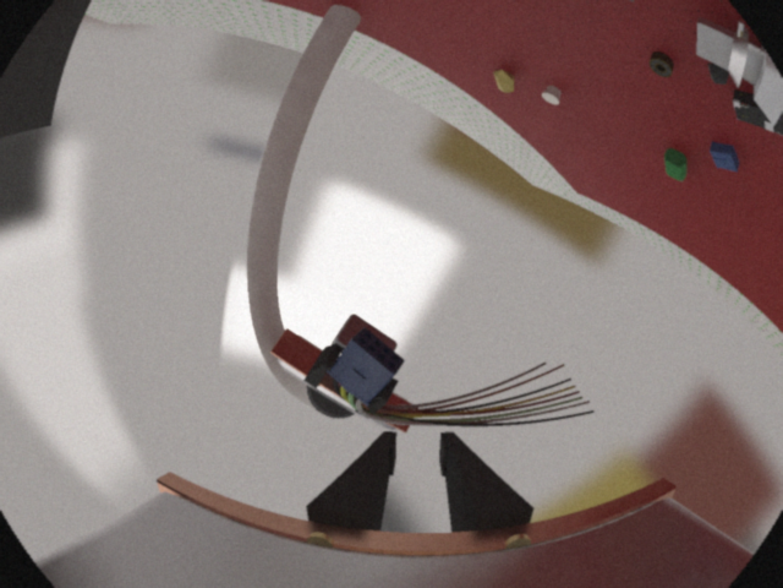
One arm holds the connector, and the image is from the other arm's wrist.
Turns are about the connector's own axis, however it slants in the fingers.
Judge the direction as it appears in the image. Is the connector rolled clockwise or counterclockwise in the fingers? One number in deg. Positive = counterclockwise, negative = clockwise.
-12
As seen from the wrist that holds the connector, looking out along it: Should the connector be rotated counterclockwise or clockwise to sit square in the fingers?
Clockwise
